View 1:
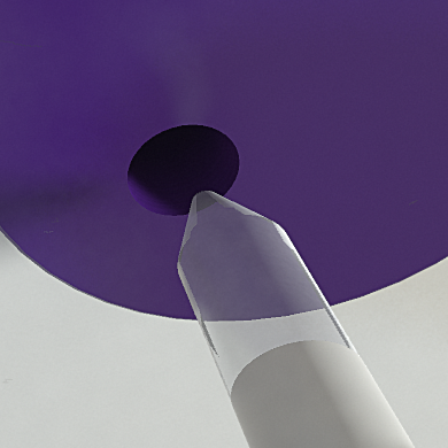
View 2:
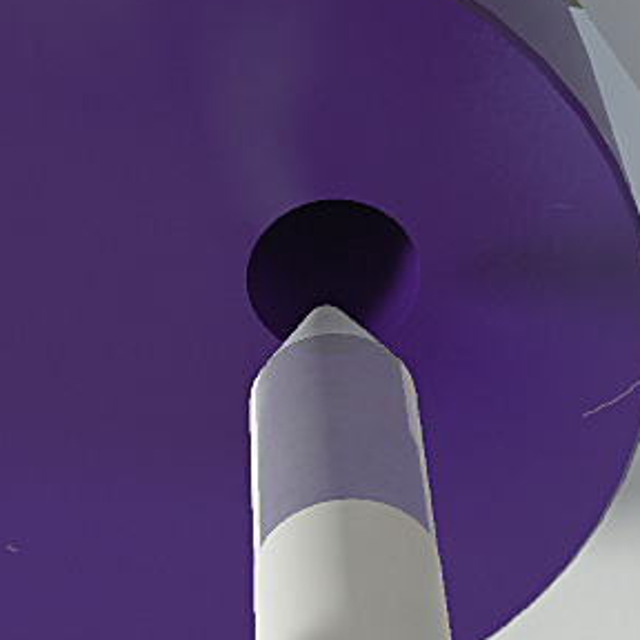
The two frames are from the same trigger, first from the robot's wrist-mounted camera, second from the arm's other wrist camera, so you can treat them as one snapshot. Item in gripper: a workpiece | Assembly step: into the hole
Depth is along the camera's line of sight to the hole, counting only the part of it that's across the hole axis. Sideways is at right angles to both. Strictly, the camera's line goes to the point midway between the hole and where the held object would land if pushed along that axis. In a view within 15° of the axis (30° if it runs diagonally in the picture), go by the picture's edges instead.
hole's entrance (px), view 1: [182, 171]
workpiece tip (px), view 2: [326, 323]
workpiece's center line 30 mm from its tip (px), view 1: [290, 372]
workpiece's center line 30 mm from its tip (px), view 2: [345, 554]
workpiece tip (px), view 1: [204, 200]
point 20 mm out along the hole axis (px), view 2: [345, 417]
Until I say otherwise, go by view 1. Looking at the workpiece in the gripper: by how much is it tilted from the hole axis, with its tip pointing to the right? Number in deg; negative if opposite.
0
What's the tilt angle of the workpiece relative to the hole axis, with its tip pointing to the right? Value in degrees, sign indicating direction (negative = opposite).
0
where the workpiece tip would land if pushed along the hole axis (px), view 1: [189, 171]
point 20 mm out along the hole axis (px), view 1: [229, 265]
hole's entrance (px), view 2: [333, 279]
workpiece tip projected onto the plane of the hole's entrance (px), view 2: [322, 278]
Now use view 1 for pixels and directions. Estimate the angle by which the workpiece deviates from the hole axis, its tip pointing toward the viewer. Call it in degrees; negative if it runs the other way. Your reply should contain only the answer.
0
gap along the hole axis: 0.0069 m
